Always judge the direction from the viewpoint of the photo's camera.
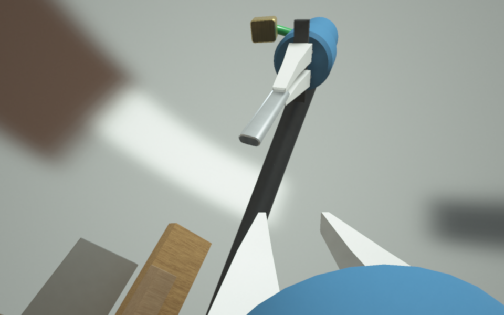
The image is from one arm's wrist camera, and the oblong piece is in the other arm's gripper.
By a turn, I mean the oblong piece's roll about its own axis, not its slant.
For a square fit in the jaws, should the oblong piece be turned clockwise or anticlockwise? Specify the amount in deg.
6° anticlockwise
